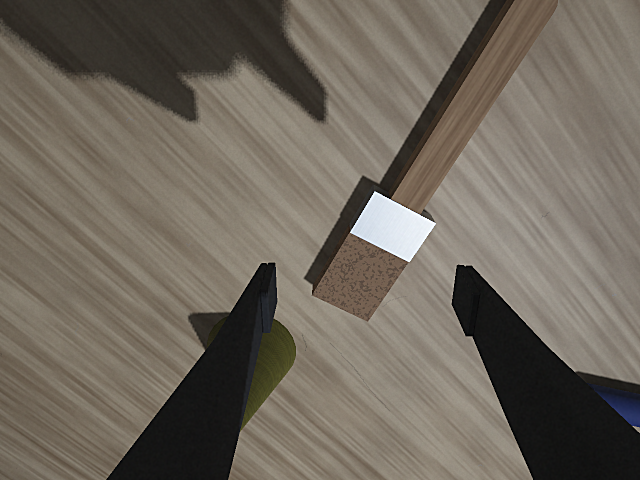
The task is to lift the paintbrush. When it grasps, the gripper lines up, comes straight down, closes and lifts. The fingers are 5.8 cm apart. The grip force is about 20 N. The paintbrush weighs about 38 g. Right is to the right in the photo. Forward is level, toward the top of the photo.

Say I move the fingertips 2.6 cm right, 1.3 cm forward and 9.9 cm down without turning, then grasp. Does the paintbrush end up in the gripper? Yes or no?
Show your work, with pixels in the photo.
Open fingertips: [348, 169] and [461, 169]
Their height above the table: 0.7 cm
Way in: clear.
The fingers overlap it by 0.5 cm from their tips.
Width at the pads: 2.4 cm
Once gripped, the pads press on it head-on.
Weight: about 38 g
Center of mass: [410, 193], 1.4 cm horizontally from the middle of where it's gripped
The pads can hold that.
Answer: Yes

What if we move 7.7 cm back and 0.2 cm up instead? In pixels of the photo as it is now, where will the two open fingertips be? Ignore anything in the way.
[283, 456] and [431, 459]

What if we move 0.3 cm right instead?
[285, 282] and [462, 284]

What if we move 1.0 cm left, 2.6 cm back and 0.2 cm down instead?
[252, 341] and [415, 344]

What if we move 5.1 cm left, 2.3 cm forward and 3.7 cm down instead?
[154, 182] and [303, 183]

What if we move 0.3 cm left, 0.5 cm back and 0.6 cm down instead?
[270, 287] and [438, 289]

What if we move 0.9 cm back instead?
[277, 305] and [450, 307]

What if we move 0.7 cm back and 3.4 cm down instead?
[287, 256] and [431, 258]

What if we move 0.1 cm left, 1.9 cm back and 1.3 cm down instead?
[279, 310] and [435, 313]
